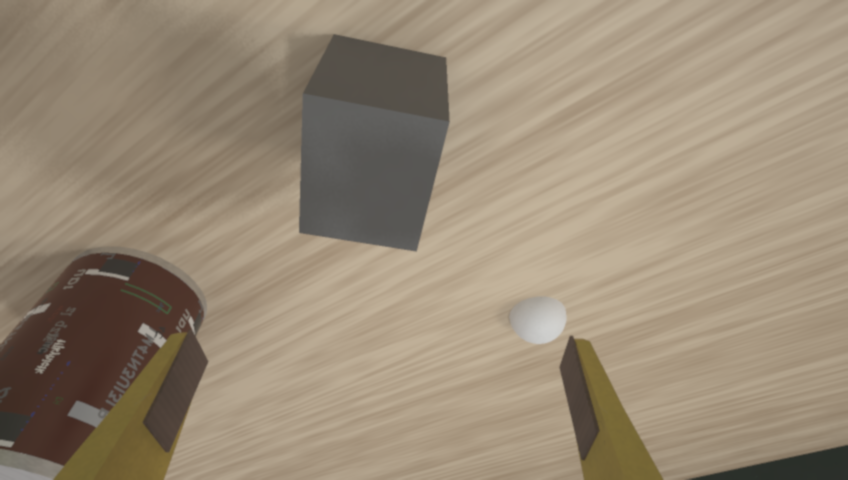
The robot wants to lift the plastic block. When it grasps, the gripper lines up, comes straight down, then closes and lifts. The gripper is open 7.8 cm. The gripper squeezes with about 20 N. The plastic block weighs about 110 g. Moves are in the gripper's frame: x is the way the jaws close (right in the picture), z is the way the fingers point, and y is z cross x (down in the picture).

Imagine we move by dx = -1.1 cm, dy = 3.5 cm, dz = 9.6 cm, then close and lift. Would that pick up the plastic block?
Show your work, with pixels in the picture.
Open fingertips: (287, 208) and (472, 211)
Their height above the table: 2.2 cm
Way in: clear.
The fingers overlap it by 3.1 cm from their tips.
They meet a corner or a slope.
That's too steep for friction to hold.
Answer: No
